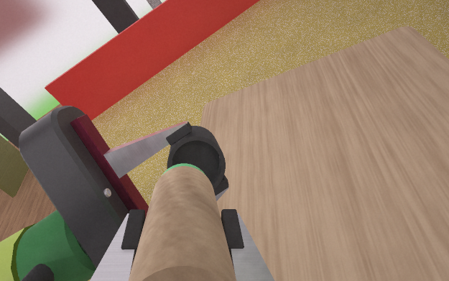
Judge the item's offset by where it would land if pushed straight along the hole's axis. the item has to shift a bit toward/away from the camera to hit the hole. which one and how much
toward, 2.9 mm
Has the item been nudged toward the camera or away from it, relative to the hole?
Away from it
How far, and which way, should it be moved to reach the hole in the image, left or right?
7.4 mm right
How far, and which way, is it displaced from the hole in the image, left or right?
7.4 mm left
